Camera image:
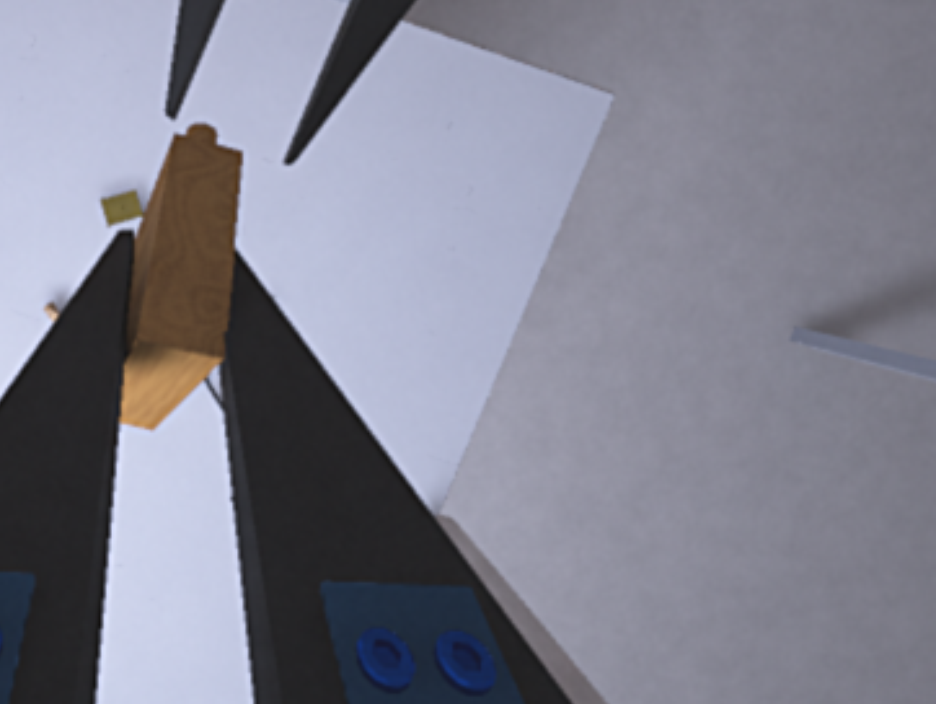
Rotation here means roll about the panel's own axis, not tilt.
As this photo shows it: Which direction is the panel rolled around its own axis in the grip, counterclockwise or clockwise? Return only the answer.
clockwise
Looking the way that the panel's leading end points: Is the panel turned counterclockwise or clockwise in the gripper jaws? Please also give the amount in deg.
clockwise, 14°
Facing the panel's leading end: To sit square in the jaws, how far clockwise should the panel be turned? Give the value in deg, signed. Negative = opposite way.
14
